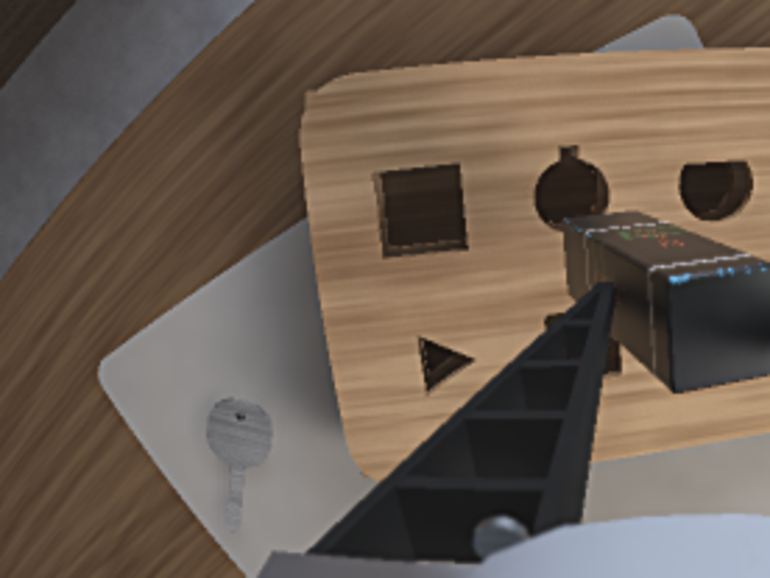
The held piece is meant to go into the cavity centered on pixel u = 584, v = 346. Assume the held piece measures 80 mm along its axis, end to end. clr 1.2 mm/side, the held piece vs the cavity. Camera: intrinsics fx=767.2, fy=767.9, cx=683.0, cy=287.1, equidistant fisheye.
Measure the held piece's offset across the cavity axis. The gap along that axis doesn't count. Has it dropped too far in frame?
No

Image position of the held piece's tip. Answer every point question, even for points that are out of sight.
(602, 253)

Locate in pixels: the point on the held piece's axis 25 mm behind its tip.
(630, 270)

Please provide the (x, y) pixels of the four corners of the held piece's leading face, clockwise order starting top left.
(563, 220), (636, 212), (640, 284), (569, 294)

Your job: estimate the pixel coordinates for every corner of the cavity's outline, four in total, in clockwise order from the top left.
(543, 314), (617, 306), (622, 376), (551, 385)

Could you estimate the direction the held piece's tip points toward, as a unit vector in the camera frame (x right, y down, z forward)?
[-0.37, -0.21, 0.90]

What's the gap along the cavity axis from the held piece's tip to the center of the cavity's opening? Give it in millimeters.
Hard to tell at this size: roughly 24 to 51 mm. A closer look would settle it.

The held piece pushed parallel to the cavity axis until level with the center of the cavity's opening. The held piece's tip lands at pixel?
(585, 235)

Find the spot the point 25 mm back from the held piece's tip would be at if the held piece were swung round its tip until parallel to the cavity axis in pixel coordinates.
(621, 271)

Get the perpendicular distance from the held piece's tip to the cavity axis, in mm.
36.7
